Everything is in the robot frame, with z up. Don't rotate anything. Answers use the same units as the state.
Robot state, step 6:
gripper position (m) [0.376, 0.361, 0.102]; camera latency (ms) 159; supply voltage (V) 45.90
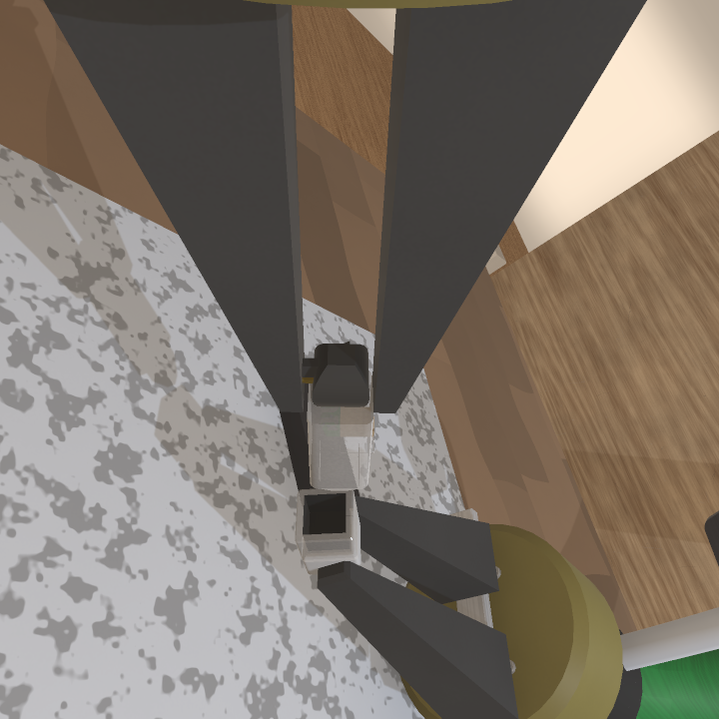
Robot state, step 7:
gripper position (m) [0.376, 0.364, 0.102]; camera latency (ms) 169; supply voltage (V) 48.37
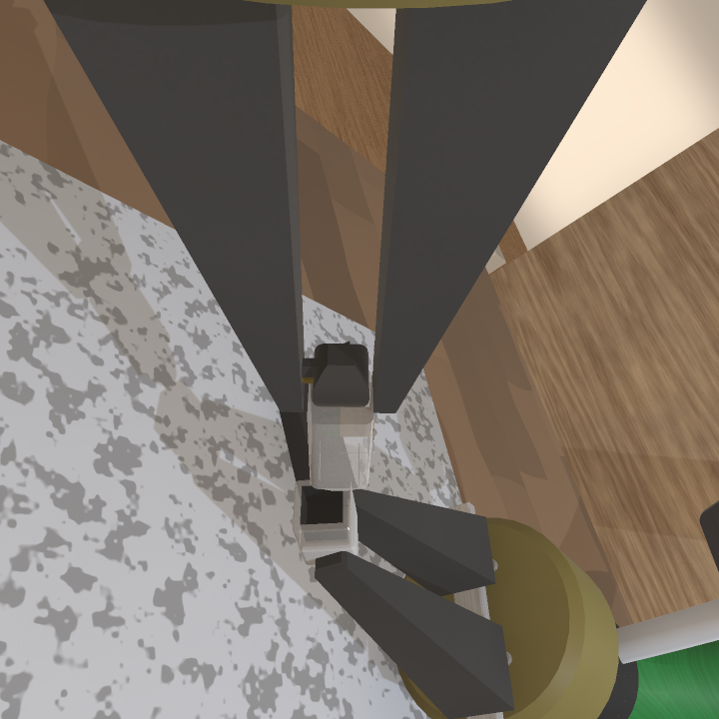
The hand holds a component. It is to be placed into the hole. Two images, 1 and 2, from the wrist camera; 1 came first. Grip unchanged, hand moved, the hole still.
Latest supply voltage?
48.37 V

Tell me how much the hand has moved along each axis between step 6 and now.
[0.000, 0.003, 0.000]

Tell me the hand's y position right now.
0.364
